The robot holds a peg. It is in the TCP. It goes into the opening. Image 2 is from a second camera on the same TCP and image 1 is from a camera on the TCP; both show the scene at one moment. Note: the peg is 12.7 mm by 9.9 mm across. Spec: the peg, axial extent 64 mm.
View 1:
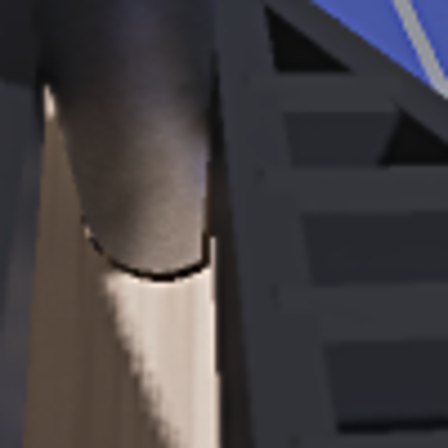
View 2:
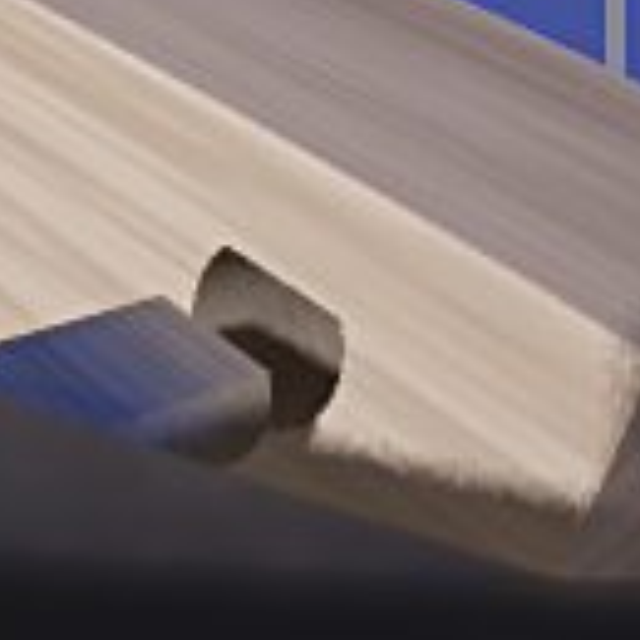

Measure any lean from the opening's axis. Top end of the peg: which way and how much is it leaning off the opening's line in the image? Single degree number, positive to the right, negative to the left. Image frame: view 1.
-2°
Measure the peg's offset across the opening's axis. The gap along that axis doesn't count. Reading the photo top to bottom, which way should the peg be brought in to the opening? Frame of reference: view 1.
Toward the top
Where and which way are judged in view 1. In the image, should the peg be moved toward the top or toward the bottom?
Top
